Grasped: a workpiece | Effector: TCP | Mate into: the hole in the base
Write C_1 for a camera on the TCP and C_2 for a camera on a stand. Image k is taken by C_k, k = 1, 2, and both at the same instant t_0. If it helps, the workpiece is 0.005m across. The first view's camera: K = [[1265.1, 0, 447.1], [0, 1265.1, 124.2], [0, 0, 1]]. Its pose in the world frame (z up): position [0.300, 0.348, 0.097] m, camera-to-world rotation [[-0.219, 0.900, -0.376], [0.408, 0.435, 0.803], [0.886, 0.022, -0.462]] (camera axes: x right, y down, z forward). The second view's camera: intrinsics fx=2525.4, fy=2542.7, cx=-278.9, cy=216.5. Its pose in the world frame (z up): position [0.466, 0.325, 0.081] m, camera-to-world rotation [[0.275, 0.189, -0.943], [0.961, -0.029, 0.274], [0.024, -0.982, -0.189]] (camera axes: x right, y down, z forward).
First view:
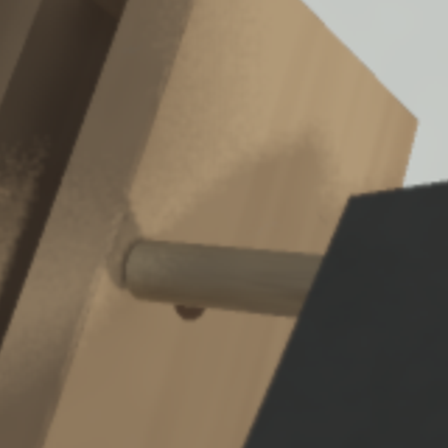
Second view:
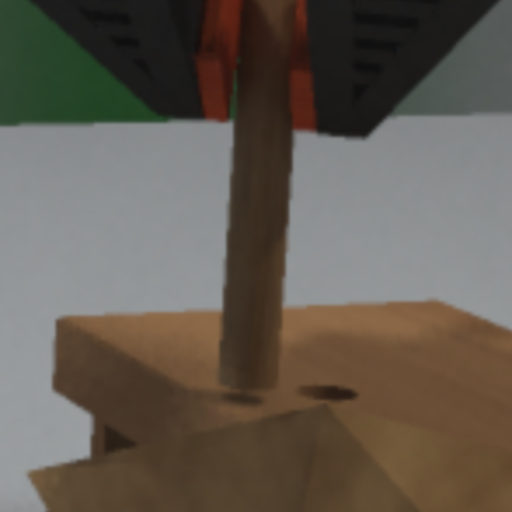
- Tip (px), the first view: (146,270)
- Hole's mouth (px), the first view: (192,290)
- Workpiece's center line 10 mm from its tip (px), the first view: (245,280)
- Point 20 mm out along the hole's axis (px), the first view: (389,311)
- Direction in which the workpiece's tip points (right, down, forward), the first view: [-0.89, -0.02, 0.46]
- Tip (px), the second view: (247,383)
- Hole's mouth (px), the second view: (326,392)
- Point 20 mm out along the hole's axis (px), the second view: (342,164)
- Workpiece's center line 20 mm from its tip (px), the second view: (262,151)
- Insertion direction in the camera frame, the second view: [-0.02, 0.98, 0.19]
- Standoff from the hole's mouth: 1.5 mm
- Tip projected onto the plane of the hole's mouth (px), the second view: (246,400)
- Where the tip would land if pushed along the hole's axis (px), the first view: (132,269)
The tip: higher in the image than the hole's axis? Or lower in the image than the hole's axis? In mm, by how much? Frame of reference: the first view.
1.3 mm higher
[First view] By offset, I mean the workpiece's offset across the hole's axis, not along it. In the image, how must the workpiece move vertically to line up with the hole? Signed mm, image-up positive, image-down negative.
-1.3 mm
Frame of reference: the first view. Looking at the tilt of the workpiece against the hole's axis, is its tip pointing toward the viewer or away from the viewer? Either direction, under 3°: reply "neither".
neither
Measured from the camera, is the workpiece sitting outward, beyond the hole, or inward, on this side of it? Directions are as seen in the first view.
Inward
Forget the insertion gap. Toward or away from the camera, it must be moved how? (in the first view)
Away from the camera
